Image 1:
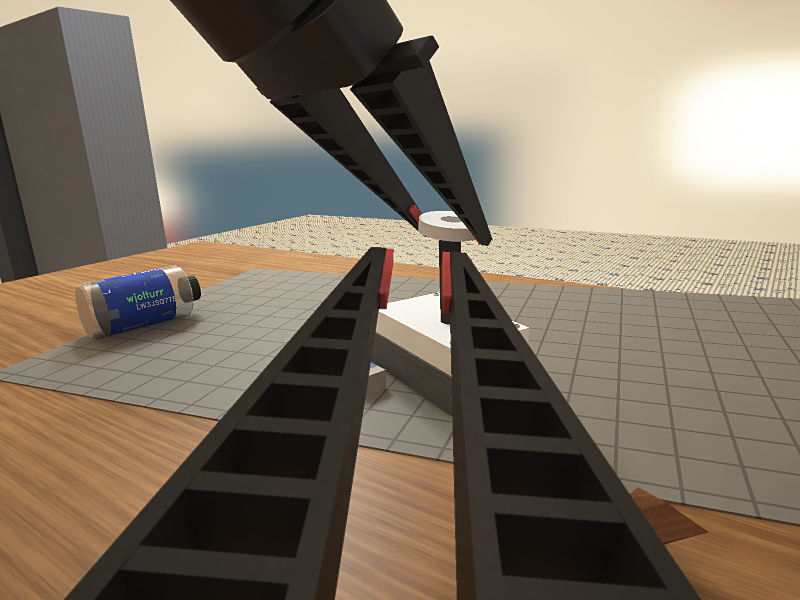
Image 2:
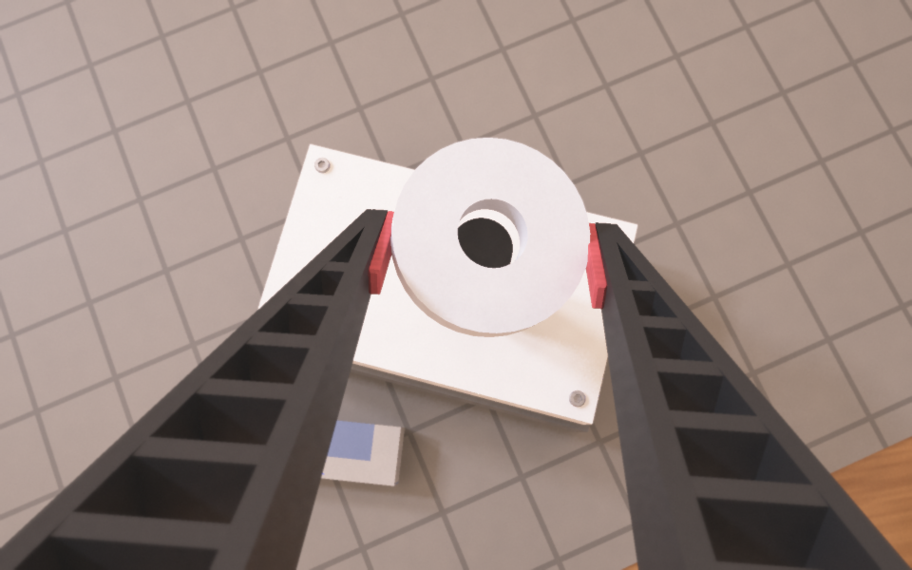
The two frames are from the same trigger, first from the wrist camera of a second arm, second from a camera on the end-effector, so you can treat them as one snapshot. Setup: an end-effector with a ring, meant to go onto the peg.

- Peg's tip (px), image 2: (481, 248)
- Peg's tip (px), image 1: (449, 240)
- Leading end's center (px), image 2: (486, 242)
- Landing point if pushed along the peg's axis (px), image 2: (485, 248)
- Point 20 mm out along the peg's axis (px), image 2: (482, 223)
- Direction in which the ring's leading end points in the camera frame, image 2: [-0.12, 0.17, 0.98]
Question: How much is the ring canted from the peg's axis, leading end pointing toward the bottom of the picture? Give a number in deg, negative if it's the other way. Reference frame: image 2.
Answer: -1
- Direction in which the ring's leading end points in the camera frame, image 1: [-0.04, 0.92, 0.40]
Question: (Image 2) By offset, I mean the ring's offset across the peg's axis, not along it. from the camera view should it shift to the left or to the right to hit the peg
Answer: to the left
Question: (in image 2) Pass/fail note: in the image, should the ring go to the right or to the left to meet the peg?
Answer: To the left
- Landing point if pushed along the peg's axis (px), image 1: (450, 240)
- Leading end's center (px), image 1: (450, 231)
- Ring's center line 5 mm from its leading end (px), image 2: (490, 236)
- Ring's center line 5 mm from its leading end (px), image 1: (451, 223)
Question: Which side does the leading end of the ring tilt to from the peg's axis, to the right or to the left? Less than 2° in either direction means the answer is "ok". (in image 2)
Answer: Left
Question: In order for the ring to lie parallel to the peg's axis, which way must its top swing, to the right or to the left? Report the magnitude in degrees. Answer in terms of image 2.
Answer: Left, 8°
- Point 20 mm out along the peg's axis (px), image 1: (449, 207)
